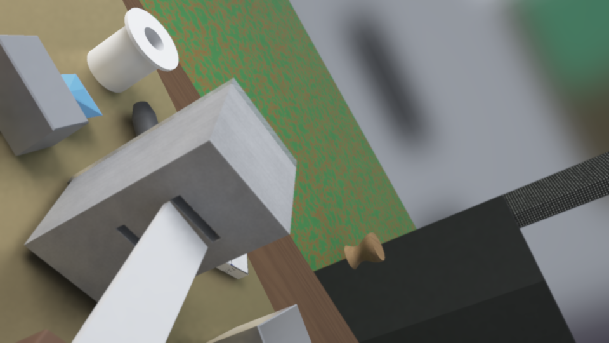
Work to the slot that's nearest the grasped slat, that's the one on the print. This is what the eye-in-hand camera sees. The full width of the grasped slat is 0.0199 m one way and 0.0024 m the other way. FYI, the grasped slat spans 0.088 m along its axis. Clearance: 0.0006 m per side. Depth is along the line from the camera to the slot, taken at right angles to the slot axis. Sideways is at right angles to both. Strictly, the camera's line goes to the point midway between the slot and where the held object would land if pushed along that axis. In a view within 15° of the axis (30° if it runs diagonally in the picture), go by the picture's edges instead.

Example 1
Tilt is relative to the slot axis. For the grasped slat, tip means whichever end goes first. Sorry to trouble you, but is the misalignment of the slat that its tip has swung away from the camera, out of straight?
Yes
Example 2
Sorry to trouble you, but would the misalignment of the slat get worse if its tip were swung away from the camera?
Yes
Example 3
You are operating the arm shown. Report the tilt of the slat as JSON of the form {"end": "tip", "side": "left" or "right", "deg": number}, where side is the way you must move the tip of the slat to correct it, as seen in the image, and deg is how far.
{"end": "tip", "side": "left", "deg": 6}
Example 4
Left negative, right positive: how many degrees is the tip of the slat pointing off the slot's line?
6°
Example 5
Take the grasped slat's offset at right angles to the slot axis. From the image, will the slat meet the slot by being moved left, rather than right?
No
